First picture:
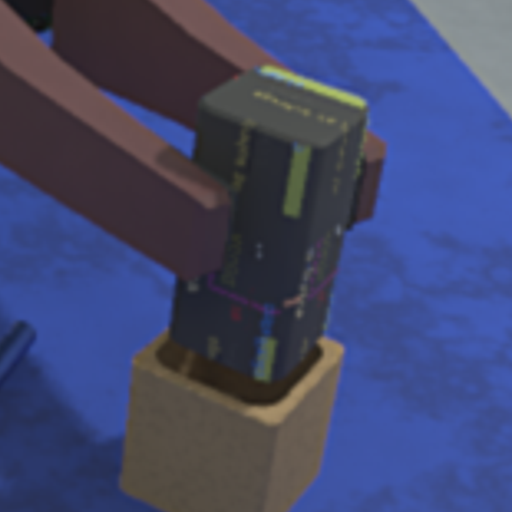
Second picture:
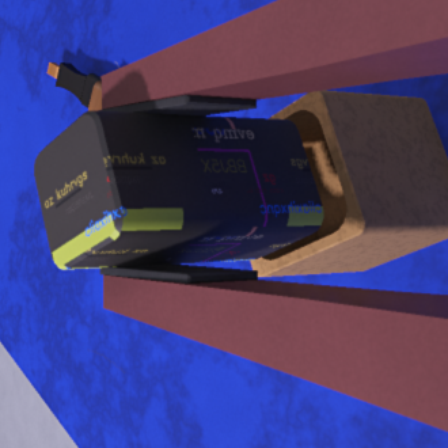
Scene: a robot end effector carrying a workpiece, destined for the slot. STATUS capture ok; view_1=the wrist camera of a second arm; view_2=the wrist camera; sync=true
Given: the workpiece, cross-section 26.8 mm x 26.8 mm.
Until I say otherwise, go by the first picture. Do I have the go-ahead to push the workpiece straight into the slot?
Yes. It's lined up and straight, so slide it straight in.
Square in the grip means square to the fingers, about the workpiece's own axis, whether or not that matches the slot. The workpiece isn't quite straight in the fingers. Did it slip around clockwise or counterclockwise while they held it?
It slipped around counterclockwise, 21.0 degrees.
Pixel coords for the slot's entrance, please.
(240, 353)
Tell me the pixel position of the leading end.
(247, 334)
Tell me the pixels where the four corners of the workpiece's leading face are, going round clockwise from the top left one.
(164, 338), (224, 287), (326, 330), (272, 386)
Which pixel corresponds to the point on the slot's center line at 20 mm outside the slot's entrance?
(253, 273)
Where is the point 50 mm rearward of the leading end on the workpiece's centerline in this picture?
(283, 119)
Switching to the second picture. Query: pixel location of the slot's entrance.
(284, 186)
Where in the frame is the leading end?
(270, 191)
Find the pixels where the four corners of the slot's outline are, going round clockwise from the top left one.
(226, 155), (313, 100), (353, 224), (258, 266)
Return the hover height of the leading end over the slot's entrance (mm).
4.5 mm
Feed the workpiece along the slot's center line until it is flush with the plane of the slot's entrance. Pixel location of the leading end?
(284, 191)
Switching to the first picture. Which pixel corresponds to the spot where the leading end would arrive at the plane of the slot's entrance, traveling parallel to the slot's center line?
(244, 352)
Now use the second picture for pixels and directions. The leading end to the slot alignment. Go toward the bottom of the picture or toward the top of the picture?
Up
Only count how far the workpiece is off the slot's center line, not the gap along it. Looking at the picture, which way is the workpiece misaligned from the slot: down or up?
Down
